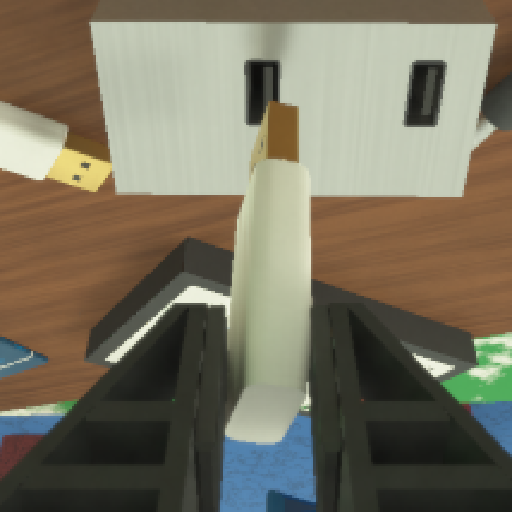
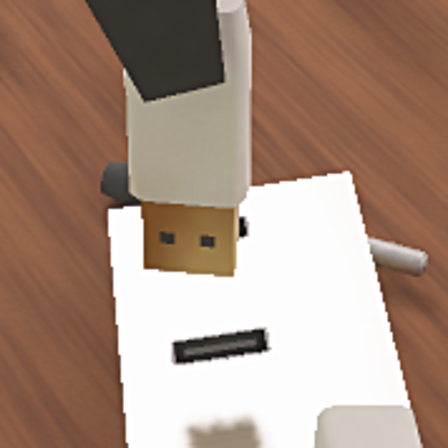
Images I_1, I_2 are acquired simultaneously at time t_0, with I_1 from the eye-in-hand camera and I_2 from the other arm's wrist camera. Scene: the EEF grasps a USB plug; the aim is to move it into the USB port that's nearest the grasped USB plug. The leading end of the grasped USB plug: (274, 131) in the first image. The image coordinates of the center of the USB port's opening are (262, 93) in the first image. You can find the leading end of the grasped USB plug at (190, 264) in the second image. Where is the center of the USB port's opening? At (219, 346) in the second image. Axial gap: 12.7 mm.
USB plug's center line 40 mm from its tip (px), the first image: (263, 412)
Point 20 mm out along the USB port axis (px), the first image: (259, 174)
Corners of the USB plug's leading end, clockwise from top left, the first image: (268, 99), (299, 105), (279, 161), (250, 155)
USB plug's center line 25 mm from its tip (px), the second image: (188, 104)
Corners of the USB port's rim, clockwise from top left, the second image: (172, 342), (264, 328), (268, 350), (175, 364)
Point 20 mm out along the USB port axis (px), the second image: (199, 225)
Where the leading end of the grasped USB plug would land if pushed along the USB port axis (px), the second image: (203, 340)
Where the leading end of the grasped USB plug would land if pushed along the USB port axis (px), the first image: (274, 83)
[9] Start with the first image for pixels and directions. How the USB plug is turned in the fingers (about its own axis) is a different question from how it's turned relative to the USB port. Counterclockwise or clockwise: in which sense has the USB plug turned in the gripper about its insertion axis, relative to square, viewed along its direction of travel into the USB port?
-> Clockwise
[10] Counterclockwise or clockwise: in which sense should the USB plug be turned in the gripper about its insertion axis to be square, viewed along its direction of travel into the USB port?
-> Counterclockwise
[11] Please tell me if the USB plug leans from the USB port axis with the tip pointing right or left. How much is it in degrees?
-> Right, 1°
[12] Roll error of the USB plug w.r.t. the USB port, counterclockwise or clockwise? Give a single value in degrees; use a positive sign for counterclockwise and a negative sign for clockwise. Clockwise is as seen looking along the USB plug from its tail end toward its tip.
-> -14
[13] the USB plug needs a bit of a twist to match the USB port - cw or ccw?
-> ccw
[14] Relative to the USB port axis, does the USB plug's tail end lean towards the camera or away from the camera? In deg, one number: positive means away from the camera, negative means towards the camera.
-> 7
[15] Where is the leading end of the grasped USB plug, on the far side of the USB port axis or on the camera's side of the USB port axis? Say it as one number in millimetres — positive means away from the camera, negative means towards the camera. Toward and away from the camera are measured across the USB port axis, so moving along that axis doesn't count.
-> -2.0
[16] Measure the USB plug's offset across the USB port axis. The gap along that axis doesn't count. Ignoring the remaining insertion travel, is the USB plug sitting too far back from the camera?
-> No.
